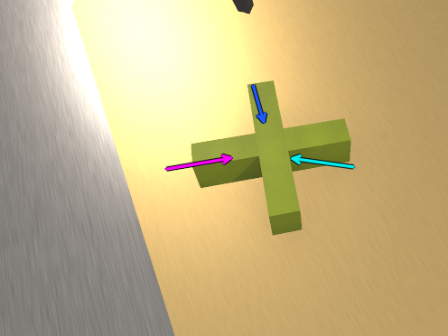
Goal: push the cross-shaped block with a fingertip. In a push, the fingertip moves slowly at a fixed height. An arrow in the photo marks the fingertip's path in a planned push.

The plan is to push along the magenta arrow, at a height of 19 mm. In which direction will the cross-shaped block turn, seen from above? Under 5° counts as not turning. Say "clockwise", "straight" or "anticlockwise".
straight
